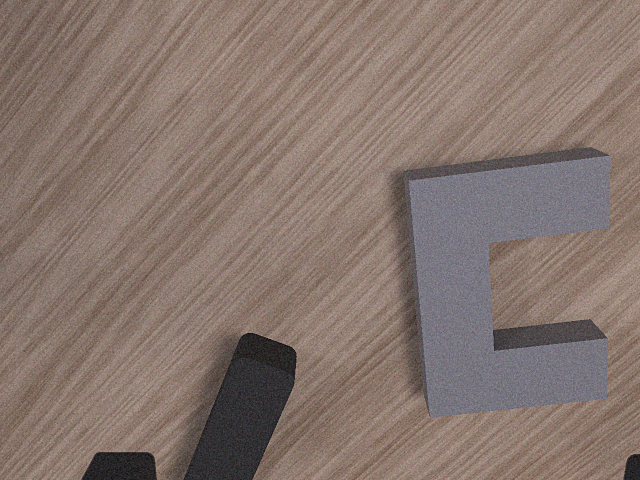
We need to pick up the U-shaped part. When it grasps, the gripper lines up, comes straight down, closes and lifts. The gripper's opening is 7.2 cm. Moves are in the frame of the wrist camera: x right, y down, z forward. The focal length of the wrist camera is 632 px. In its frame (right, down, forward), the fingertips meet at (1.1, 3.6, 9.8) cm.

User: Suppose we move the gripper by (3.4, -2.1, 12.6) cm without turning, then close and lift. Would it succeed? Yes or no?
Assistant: Yes
